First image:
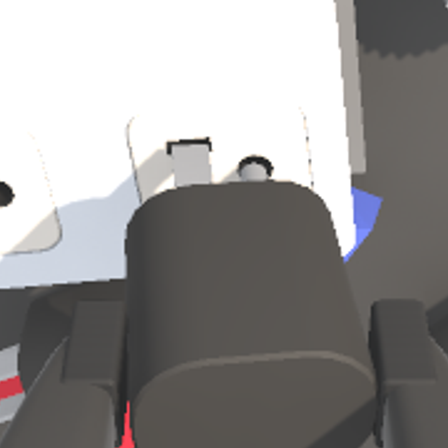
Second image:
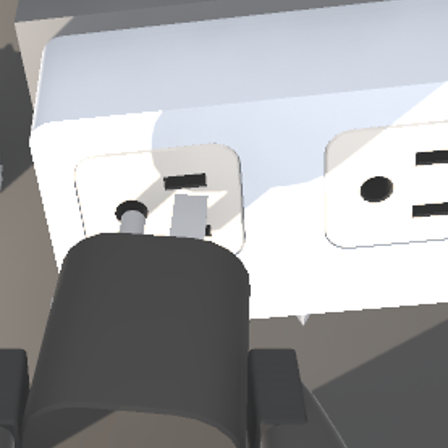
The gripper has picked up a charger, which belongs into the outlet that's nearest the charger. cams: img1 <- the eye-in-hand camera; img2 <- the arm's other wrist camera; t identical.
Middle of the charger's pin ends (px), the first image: [219, 174]
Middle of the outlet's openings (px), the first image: [222, 172]
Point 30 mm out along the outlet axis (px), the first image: [217, 288]
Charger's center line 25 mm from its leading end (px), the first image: [233, 269]
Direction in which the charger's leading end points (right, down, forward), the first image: [-0.11, -0.56, 0.82]
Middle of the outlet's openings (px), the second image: [161, 210]
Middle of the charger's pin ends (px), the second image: [163, 220]
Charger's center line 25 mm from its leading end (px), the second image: [151, 313]
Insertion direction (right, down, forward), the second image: [0.00, -0.61, 0.79]
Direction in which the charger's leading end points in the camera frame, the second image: [0.11, -0.62, 0.78]
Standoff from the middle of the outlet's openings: 1.9 mm
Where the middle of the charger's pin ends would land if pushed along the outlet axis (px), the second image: [163, 214]
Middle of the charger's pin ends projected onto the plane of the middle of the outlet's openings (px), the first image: [220, 168]
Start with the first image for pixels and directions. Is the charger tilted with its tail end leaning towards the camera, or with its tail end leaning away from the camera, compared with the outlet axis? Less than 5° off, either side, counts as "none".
none
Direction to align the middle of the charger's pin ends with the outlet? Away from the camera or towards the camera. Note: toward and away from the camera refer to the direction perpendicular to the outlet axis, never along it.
Away
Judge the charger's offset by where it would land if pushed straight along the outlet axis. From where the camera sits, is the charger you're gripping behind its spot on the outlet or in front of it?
In front
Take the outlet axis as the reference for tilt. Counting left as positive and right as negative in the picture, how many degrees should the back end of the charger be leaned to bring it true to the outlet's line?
7°
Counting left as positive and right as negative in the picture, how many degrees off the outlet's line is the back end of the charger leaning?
-7°
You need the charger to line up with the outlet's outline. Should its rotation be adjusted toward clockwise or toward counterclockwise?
It should be adjusted toward counterclockwise.
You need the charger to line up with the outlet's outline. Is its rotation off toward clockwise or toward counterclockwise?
It's off toward clockwise.
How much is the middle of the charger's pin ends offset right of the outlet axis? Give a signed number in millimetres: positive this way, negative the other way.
-0.4
